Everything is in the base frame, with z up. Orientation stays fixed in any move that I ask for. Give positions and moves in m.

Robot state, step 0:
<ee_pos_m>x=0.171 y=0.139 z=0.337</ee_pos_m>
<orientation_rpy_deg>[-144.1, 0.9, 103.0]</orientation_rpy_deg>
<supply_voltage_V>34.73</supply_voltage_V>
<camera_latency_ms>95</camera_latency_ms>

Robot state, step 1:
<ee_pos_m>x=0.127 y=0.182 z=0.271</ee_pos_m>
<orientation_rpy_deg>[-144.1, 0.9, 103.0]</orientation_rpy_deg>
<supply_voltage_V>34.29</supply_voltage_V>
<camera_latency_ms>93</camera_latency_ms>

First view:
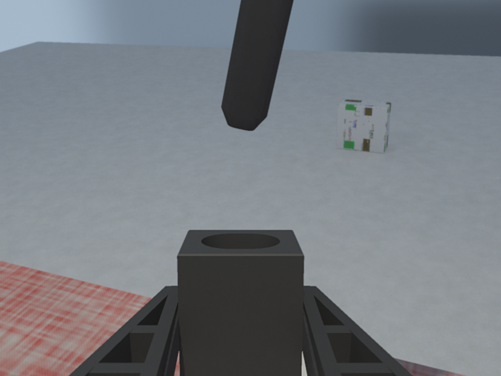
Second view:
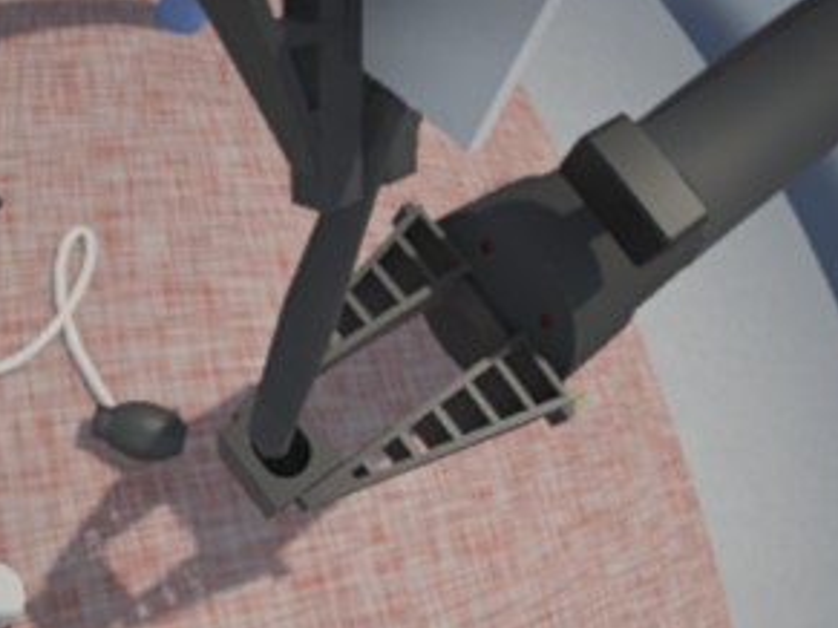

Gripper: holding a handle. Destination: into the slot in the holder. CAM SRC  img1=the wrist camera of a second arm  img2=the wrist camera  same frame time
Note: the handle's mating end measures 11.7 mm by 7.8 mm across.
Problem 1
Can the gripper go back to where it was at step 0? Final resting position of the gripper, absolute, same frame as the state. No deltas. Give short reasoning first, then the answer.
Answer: Now at x=0.127 y=0.182 z=0.271
Move by x=0.044 y=-0.043 z=0.066
x: 0.127 + 0.044 = 0.171
y: 0.182 - 0.043 = 0.139
z: 0.271 + 0.066 = 0.337
=> x=0.171 y=0.139 z=0.337

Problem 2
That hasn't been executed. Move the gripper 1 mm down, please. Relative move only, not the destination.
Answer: x=0.000 y=0.000 z=-0.001
